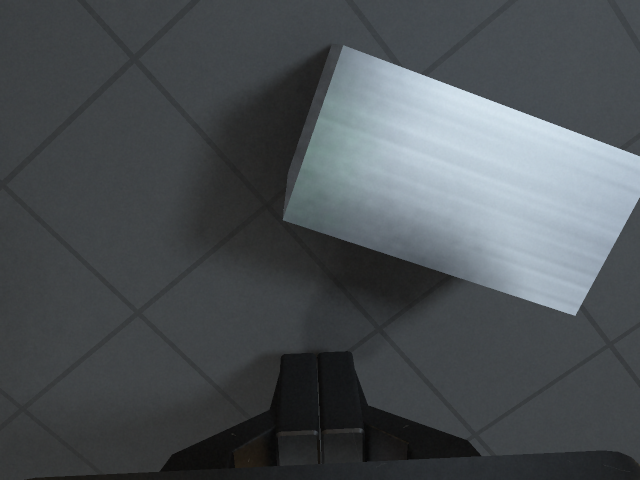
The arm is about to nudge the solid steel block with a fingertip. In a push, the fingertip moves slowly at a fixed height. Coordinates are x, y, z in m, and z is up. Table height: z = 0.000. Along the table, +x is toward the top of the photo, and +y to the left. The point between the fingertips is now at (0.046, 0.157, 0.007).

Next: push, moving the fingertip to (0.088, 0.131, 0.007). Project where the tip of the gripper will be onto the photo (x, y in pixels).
(447, 195)

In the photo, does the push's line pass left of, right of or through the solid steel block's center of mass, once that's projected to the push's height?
Right of it

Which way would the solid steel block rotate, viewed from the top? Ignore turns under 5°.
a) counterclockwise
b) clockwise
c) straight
a
